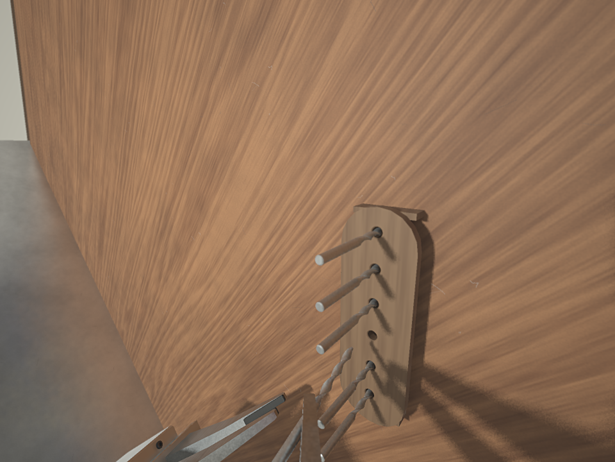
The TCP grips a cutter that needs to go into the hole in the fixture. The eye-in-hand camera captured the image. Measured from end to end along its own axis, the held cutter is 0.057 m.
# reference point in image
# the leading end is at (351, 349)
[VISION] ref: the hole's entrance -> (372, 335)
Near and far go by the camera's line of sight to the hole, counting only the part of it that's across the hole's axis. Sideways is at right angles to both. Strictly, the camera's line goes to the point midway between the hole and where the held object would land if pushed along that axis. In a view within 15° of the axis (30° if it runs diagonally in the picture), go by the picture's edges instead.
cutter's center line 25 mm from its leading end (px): (324, 390)
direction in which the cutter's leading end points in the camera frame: [0.54, -0.35, 0.77]
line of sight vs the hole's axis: 42°
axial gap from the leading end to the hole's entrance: 15.0 mm
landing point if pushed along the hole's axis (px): (366, 333)
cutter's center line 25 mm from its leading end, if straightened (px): (318, 381)

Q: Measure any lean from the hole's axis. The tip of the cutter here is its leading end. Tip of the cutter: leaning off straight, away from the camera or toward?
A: Toward

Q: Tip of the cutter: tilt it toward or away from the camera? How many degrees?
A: Away, 2°

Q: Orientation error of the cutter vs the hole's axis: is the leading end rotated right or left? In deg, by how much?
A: 9° left

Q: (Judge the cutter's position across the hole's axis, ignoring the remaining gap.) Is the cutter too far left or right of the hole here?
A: left

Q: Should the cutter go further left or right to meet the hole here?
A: right
